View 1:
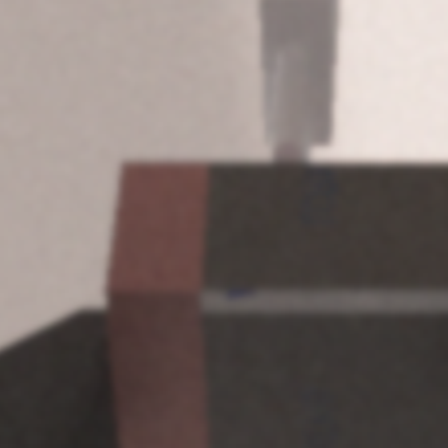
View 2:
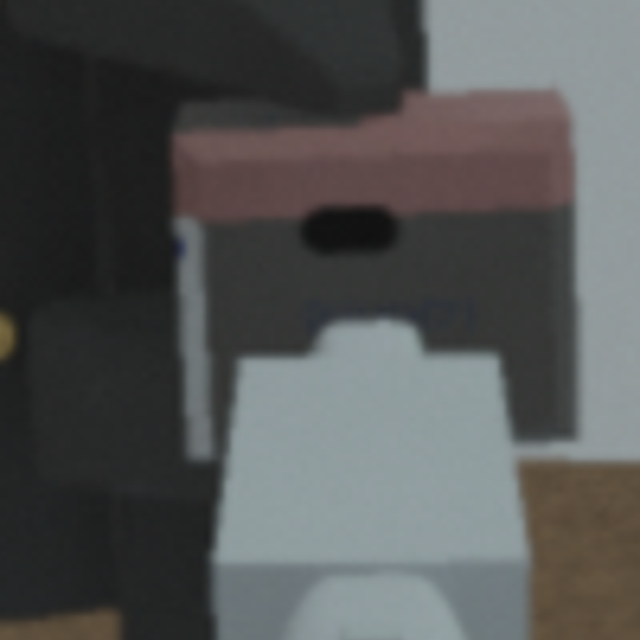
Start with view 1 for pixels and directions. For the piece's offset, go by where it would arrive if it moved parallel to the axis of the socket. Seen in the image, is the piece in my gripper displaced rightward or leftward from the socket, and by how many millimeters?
Rightward, 4.6 mm

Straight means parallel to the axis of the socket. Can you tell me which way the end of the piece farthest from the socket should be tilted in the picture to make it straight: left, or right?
Left

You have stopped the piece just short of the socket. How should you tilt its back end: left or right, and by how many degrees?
Left, 3°

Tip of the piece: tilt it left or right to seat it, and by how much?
Right by 3°

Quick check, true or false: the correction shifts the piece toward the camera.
True
